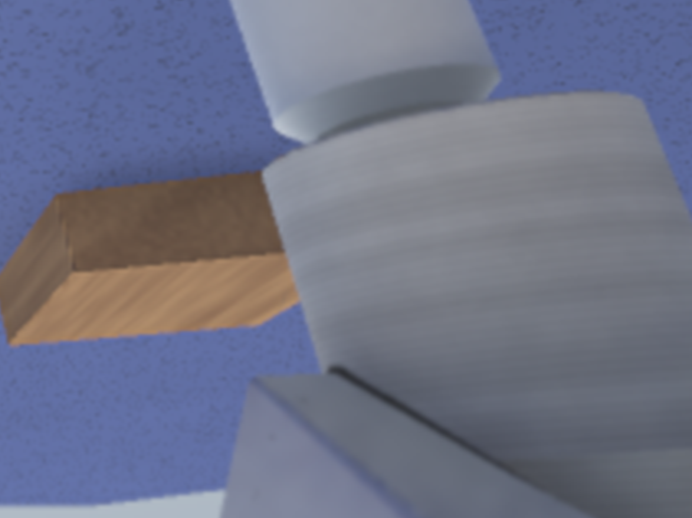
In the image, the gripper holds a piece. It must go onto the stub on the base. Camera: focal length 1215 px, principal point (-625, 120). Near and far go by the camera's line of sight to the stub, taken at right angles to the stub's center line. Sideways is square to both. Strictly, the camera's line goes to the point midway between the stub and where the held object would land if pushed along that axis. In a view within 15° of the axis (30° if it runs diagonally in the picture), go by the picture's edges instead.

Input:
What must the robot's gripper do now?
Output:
Tilt the piece's rear end 4 degrees toward the viewer, pivoting on its leading end. Shift the piece 2.1 mm to the left and 3.8 mm away from the viewer. Then push it straight on.
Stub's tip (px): (392, 127)
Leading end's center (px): (437, 140)
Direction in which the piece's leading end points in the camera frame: [-0.05, -0.94, 0.33]
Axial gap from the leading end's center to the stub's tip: 2.7 mm
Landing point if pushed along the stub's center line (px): (423, 105)
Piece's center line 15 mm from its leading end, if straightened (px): (523, 352)
